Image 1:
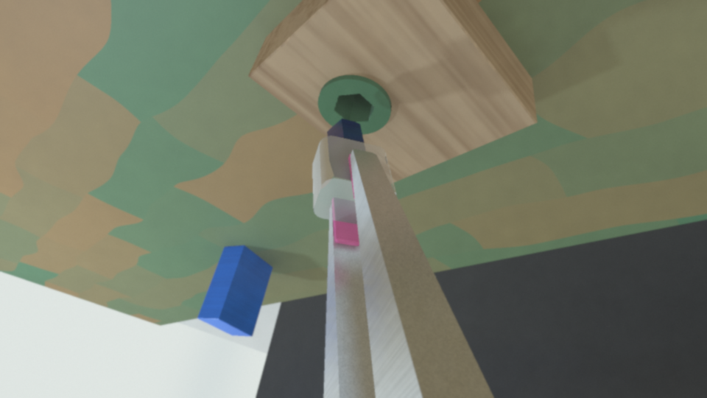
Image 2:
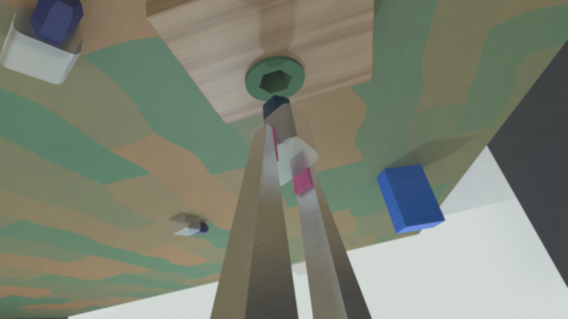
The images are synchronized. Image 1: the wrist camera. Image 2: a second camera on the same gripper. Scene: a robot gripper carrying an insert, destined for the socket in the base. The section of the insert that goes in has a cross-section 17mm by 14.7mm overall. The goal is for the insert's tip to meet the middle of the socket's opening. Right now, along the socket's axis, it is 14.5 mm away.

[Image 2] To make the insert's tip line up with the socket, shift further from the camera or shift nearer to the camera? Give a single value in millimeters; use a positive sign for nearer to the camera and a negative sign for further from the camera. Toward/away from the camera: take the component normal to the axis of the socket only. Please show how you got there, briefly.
Image 2: tip at (276, 103), socket at (275, 82)
Image 1: tip at (344, 129), socket at (354, 109)
Let g be the gap along the axis, d the offset away from image 2's camera, and s the offset to the right in image 2
s ≈ -1.9 mm
In image 2 it looks 11.4 mm out along the axis: 0.75 g + 0.66 d = 11.4
In image 1 it looks -2.0 mm across the axis (right is positive): -0.66 d + 0.75 s = -2.0
Solving: g = 14.4 mm, d = 0.9 mm
Answer: 0.9

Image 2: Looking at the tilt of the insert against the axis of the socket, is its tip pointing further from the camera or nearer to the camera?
Further

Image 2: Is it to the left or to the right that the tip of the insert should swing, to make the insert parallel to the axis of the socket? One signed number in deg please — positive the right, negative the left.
-2
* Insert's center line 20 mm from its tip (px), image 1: (348, 155)
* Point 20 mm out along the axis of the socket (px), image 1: (346, 140)
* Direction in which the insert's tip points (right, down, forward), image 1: [-0.09, -0.66, 0.74]
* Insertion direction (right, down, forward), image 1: [0.16, -0.82, 0.54]
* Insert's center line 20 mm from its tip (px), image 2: (279, 124)
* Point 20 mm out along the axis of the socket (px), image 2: (282, 109)
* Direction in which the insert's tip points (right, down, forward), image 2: [-0.09, -0.66, 0.74]
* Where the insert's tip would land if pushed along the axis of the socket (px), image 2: (272, 83)
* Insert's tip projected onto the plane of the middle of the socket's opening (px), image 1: (350, 106)
